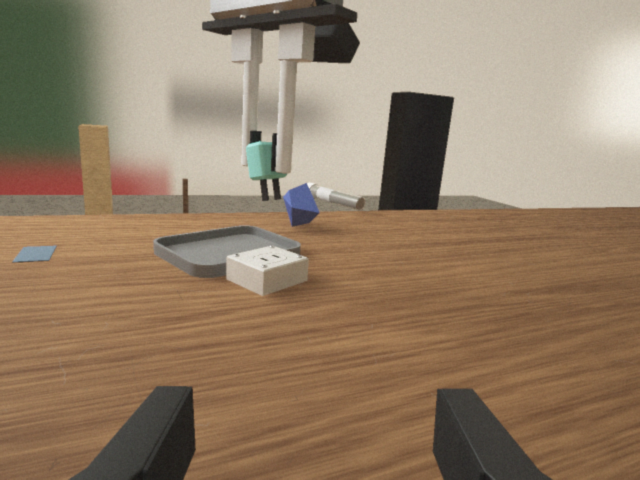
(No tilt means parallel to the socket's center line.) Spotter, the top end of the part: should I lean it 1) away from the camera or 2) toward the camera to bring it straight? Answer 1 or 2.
2

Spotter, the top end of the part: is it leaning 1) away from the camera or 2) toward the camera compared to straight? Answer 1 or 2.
1

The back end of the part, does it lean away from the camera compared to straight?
Yes

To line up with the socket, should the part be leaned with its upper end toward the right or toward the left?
Its upper end should be leaned toward the right.

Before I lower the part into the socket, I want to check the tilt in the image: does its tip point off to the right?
Yes
